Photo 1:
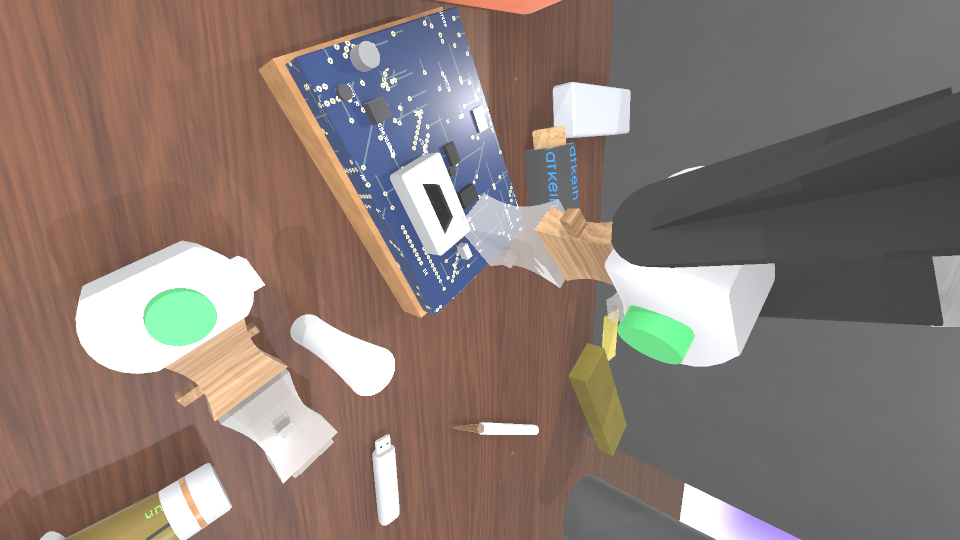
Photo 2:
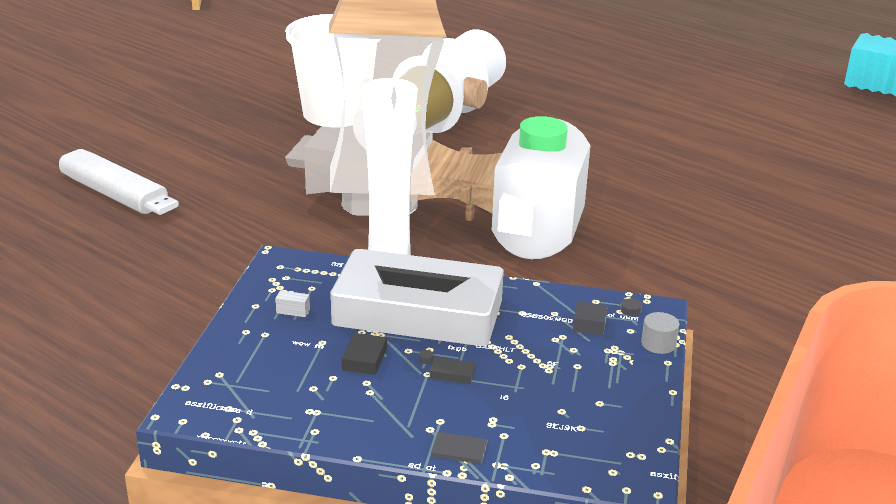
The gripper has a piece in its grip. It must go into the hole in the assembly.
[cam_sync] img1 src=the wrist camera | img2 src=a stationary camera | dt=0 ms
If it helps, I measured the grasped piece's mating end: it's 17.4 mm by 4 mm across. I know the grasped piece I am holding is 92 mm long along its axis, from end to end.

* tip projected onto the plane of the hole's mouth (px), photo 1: [447, 226]
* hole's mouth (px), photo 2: [418, 279]
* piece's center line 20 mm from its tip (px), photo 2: [383, 128]
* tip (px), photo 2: [379, 212]
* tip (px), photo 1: [474, 228]

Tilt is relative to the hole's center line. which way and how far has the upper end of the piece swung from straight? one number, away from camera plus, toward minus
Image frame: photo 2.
+7.6°

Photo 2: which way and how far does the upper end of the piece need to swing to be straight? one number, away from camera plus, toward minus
-7.6°

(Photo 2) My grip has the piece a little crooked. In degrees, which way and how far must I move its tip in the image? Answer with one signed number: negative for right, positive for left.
-2.4°
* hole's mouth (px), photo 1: [440, 205]
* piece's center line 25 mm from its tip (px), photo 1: [519, 237]
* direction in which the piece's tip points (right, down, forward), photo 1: [-0.63, -0.22, 0.74]
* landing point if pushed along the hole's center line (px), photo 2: [380, 272]
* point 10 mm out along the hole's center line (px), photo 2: [419, 242]
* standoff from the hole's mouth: 16.2 mm

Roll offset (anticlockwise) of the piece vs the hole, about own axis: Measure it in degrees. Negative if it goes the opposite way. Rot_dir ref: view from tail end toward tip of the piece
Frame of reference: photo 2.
16.9

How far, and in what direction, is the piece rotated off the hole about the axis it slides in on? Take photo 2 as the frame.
16.9 degrees counterclockwise

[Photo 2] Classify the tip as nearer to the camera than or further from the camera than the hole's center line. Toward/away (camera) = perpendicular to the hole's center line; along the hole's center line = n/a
further

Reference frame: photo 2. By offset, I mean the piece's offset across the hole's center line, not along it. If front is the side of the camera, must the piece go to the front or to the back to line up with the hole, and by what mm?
To the front, 3.0 mm.
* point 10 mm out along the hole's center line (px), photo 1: [456, 206]

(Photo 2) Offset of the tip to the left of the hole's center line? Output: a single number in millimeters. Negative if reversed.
9.0

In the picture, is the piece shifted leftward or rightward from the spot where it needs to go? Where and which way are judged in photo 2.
It's shifted leftward.
